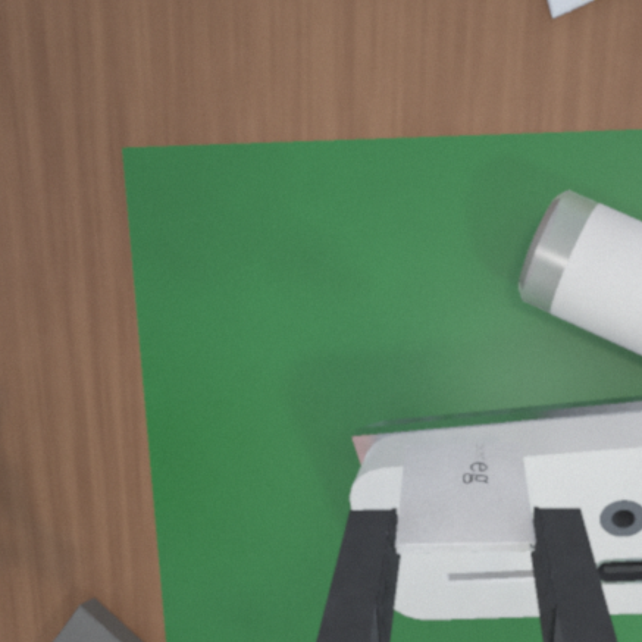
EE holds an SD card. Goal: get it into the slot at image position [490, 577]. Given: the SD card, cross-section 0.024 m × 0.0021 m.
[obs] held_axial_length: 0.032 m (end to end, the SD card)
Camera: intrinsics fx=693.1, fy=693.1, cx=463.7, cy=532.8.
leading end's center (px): (463, 447)
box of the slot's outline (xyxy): [446, 571, 536, 582]
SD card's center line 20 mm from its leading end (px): (464, 506)
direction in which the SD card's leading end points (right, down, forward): [-0.01, -0.64, 0.77]
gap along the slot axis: 18 mm
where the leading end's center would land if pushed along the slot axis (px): (473, 405)
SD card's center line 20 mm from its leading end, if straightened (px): (449, 505)

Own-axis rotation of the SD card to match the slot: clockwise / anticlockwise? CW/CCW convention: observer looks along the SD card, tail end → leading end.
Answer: anticlockwise

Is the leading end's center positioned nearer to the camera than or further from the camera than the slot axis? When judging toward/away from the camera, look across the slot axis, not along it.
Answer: nearer

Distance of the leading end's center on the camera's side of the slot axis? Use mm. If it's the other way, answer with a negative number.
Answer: +52

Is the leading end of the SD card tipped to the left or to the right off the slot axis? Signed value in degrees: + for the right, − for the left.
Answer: -8

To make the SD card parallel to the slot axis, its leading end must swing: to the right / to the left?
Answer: right
